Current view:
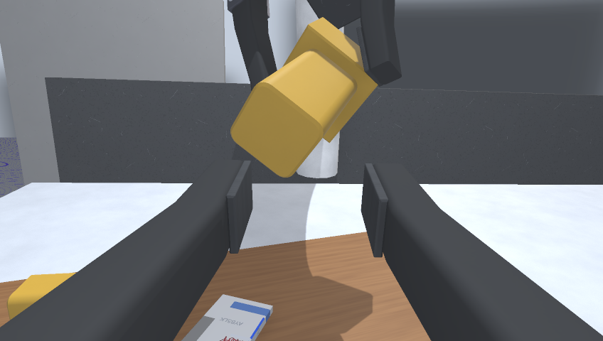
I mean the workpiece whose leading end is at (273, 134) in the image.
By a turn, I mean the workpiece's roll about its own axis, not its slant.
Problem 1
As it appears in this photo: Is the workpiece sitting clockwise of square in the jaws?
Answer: No
